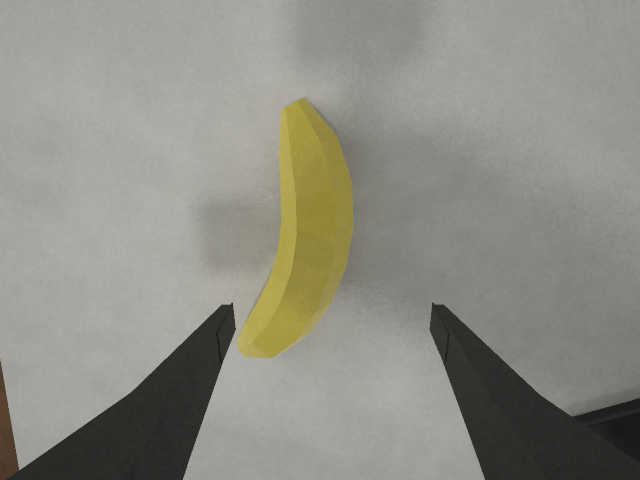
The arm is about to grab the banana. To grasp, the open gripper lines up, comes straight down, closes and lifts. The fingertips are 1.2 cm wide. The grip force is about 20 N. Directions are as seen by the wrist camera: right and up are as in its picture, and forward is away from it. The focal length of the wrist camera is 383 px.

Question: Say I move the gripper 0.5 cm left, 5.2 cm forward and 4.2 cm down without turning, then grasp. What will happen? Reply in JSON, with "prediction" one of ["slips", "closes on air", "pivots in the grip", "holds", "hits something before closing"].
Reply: {"prediction": "closes on air"}
